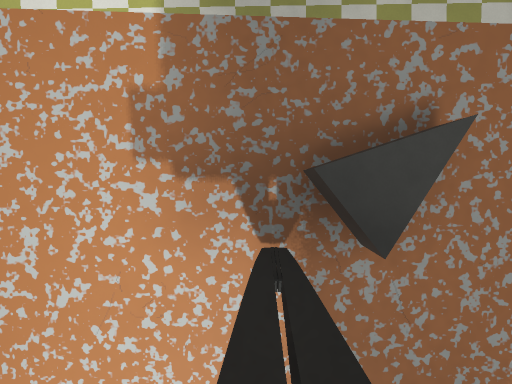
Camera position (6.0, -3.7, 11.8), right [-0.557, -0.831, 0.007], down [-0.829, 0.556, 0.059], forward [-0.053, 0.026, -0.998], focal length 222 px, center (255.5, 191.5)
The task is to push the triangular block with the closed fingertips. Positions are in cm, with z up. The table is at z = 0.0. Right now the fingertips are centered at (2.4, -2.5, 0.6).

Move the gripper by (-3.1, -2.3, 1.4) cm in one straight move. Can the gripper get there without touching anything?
Yes.
